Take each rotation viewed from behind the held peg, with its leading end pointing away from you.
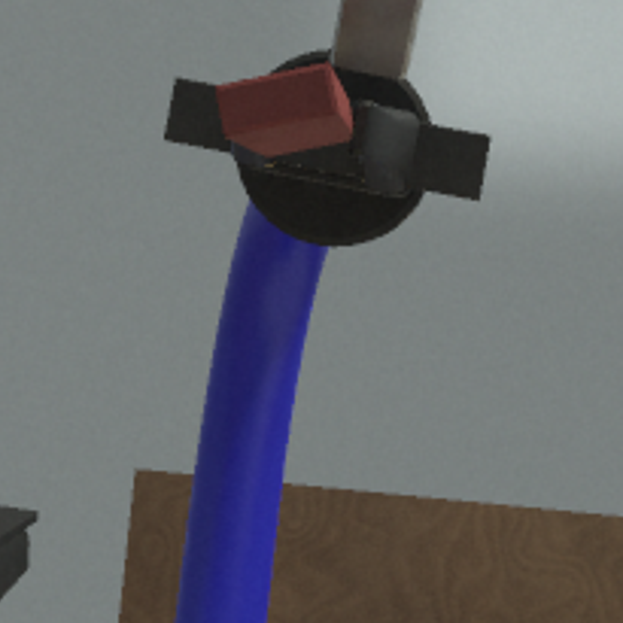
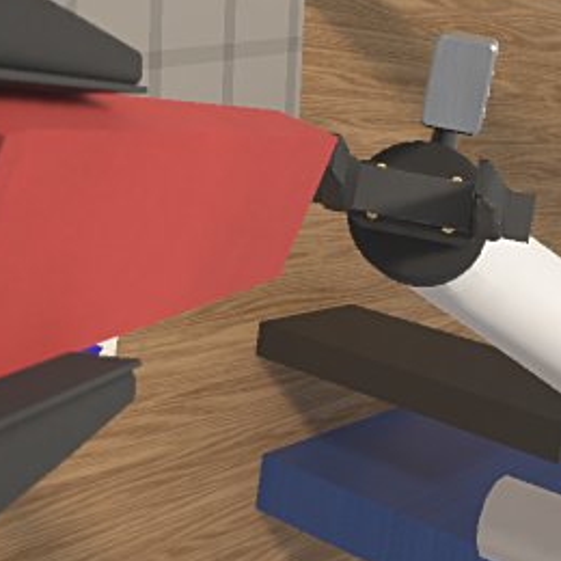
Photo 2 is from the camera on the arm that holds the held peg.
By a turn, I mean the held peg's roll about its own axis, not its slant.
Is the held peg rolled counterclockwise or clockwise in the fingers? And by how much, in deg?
clockwise, 22°
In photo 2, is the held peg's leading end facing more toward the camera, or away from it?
away
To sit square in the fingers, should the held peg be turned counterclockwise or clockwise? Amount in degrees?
counterclockwise, 22°
